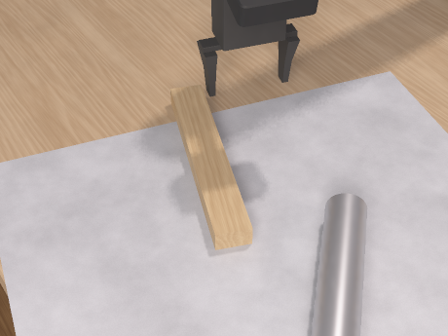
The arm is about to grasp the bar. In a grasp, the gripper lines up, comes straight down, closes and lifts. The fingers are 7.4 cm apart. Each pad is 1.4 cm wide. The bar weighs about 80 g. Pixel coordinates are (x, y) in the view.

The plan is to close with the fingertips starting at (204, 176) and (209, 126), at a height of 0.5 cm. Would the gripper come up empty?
Yes
